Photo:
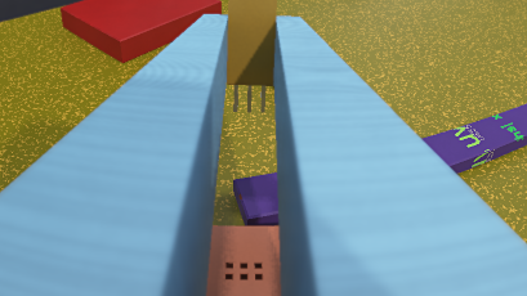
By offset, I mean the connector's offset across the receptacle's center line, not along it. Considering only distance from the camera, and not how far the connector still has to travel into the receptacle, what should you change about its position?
Move it closer to the camera
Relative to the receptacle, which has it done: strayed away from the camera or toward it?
away
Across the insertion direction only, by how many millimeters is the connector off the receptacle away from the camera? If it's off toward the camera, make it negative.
+32.0 mm
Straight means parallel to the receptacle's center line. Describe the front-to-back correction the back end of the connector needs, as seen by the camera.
Leaning toward the camera
